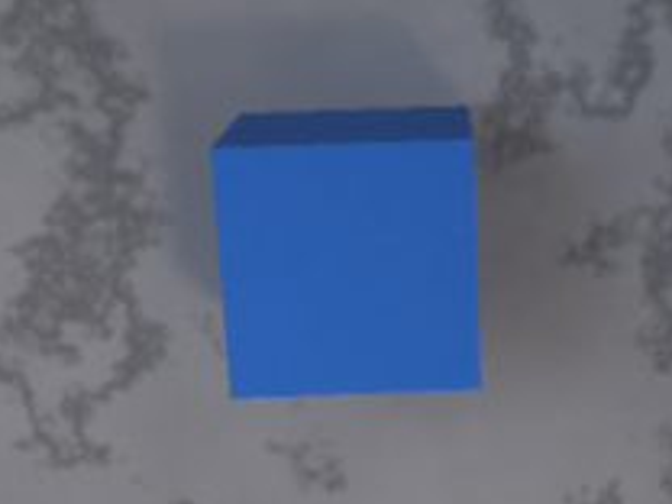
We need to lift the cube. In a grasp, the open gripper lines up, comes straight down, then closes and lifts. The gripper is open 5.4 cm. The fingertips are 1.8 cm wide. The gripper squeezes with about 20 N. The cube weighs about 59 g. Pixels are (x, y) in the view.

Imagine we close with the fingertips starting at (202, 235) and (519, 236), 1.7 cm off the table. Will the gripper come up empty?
No
